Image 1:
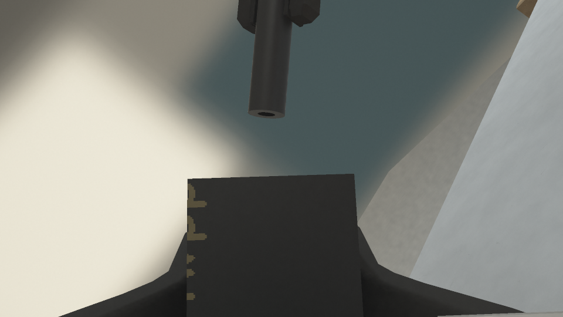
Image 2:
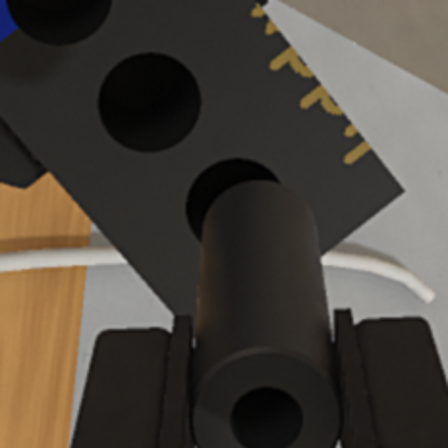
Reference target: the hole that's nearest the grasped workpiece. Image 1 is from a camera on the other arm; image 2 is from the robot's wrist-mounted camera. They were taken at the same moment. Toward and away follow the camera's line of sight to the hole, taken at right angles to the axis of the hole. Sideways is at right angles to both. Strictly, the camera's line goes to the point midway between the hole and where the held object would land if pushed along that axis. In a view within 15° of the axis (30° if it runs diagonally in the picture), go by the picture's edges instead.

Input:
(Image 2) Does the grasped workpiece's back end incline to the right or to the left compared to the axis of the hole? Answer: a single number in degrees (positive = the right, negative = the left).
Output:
-7
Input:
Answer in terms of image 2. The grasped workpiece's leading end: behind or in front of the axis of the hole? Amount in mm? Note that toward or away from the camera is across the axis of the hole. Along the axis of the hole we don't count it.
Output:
In front, 4.1 mm
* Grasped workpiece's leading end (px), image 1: (266, 114)
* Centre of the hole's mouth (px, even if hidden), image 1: (276, 206)
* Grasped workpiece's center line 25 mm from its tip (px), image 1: (275, 10)
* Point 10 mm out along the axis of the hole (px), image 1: (275, 163)
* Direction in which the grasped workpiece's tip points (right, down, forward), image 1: [-0.08, 0.99, -0.13]
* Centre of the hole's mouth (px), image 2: (235, 206)
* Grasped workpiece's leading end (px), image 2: (259, 235)
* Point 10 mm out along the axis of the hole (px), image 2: (251, 241)
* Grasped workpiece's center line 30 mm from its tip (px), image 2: (266, 407)
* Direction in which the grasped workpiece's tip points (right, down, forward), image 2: [-0.05, -0.24, 0.97]
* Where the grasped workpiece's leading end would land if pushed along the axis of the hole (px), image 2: (225, 162)
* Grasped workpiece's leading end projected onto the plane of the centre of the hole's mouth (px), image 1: (268, 204)
